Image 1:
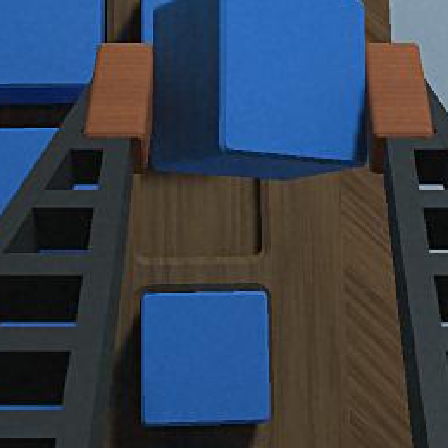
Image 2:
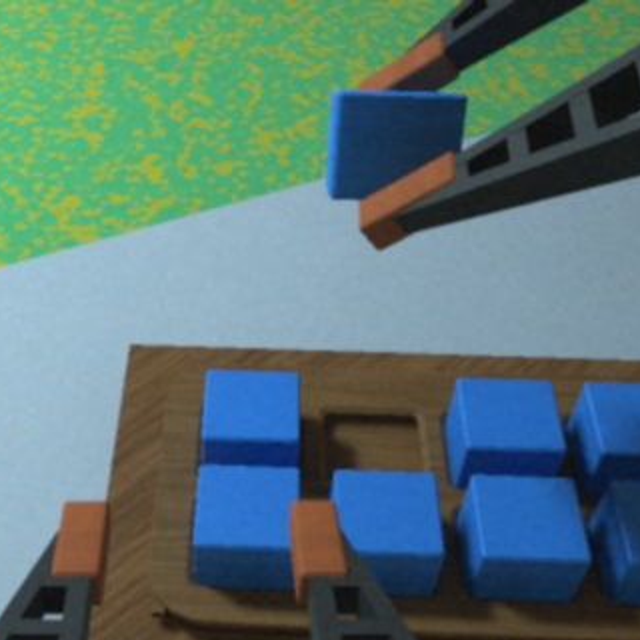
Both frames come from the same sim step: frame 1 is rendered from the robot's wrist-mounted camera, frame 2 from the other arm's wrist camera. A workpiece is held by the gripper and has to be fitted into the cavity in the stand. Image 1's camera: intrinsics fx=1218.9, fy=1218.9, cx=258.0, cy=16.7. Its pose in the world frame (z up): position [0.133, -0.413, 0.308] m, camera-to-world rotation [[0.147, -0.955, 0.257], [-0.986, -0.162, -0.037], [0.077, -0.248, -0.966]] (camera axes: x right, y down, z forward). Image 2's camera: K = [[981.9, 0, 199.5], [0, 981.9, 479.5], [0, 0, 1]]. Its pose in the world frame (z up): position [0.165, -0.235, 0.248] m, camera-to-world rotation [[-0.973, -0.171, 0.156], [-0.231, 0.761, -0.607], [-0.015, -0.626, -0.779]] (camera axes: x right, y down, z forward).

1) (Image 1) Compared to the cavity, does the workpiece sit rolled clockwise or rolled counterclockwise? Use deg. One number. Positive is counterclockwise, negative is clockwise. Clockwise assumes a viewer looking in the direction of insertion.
-1
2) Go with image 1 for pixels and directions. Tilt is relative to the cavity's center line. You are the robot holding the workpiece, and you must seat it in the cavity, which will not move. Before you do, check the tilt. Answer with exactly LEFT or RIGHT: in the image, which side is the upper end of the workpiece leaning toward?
RIGHT
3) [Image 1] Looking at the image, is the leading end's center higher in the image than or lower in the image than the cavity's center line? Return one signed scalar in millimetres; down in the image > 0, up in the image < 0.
-6.9
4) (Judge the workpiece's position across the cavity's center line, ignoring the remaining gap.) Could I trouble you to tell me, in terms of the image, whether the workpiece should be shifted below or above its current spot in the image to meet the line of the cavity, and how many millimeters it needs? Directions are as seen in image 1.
Below, 6.9 mm
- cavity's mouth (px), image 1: (200, 194)
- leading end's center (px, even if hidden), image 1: (222, 94)
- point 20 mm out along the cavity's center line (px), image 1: (203, 184)
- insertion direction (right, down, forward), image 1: [-0.08, 0.25, 0.97]
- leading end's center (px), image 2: (386, 195)
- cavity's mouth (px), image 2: (373, 446)
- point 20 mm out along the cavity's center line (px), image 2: (382, 396)
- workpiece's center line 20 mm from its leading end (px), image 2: (396, 94)
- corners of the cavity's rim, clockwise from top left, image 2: (324, 409), (418, 412), (426, 485), (326, 481)
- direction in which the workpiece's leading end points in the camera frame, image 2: [-0.02, 0.93, 0.38]
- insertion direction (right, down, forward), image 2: [0.02, 0.63, 0.78]
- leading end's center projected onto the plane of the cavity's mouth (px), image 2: (348, 443)
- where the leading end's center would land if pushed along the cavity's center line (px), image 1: (204, 163)
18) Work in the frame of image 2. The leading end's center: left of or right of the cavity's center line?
left
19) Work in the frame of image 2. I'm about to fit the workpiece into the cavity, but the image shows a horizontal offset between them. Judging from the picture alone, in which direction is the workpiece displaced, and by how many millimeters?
Left, 7.0 mm.
